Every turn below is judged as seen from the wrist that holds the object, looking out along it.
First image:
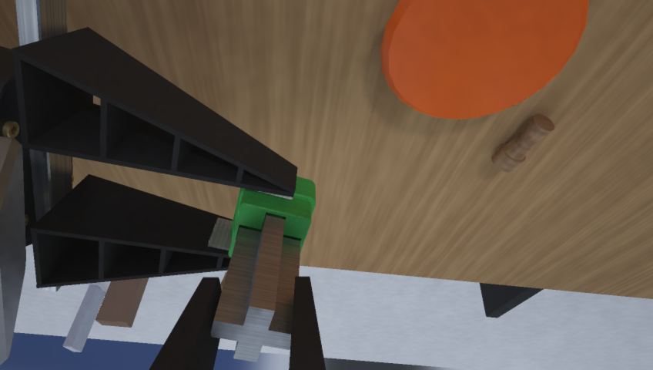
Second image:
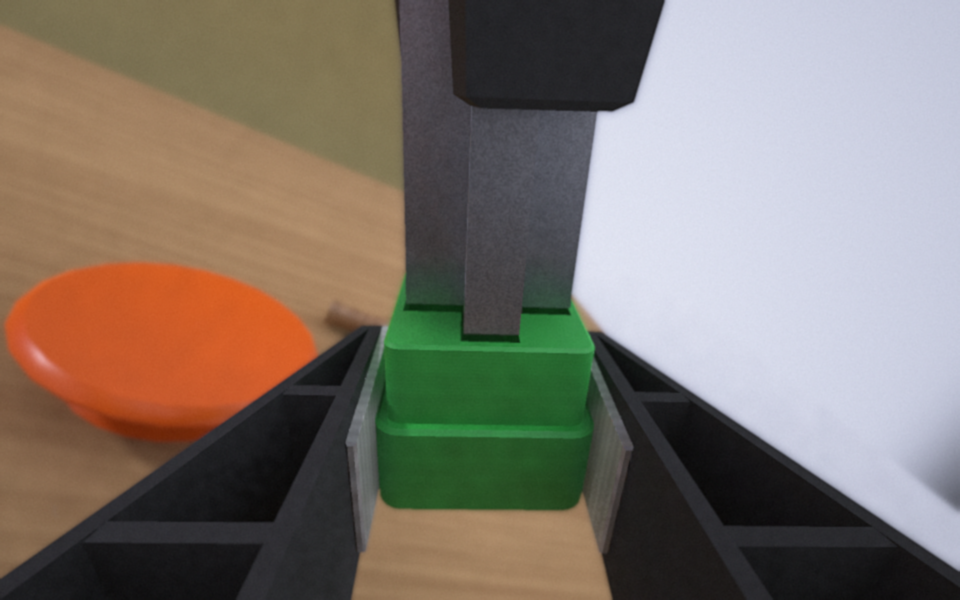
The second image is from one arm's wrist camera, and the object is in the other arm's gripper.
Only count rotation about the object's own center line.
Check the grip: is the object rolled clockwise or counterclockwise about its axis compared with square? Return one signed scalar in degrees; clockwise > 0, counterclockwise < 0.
17

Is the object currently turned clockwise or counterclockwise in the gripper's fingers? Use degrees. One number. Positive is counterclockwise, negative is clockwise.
-17
